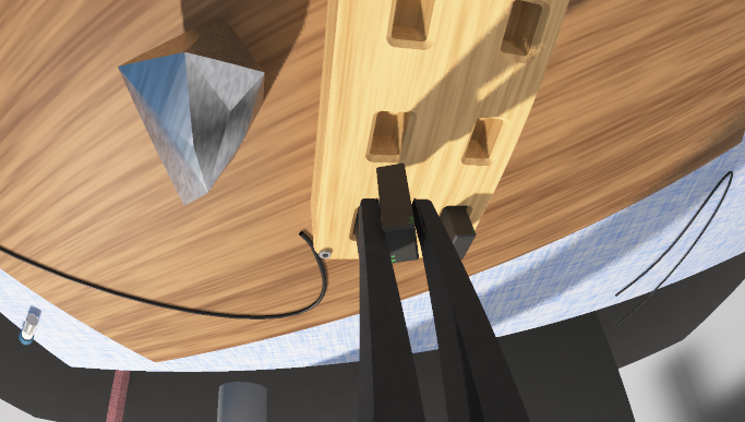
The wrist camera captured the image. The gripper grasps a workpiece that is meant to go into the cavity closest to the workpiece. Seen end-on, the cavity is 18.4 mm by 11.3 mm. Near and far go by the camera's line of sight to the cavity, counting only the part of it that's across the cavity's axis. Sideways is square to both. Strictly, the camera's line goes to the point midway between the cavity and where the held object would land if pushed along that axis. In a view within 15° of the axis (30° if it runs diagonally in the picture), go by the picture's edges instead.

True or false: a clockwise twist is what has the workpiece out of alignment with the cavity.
False
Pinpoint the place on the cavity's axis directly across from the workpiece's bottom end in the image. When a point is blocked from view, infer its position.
[396, 154]
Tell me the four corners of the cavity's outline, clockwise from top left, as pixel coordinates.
[378, 113], [412, 115], [400, 158], [370, 158]
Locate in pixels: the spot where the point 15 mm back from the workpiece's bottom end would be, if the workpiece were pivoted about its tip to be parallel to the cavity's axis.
[402, 214]
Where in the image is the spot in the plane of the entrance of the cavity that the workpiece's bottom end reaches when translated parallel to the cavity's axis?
[388, 164]
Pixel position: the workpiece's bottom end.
[393, 182]
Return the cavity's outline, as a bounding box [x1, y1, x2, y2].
[370, 113, 412, 158]
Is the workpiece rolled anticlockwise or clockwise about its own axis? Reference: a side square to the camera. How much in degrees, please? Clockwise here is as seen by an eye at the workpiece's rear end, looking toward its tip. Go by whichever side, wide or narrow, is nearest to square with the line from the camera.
Anticlockwise, 2°
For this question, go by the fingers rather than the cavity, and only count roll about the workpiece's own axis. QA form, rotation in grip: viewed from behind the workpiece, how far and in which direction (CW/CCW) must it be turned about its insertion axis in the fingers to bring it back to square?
20° CW
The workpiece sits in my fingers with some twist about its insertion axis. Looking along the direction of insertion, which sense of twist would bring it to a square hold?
Clockwise
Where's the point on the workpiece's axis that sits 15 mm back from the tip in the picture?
[397, 214]
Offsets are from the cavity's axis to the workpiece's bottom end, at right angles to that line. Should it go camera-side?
Yes.
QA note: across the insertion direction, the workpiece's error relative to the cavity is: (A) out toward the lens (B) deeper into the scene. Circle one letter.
B
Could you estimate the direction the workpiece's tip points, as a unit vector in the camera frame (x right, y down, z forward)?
[0.09, -0.69, 0.72]
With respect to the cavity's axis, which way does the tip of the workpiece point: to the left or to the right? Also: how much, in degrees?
Right, 6°
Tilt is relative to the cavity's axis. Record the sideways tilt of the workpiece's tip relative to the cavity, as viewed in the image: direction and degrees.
Right, 6°
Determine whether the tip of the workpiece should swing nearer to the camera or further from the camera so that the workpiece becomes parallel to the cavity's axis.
Nearer
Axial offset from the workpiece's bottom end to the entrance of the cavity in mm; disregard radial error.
9.1 mm
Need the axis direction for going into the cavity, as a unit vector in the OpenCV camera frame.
[-0.02, -0.69, 0.72]
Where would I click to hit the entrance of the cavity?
[390, 137]
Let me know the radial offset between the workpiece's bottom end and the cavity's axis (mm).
12.1 mm
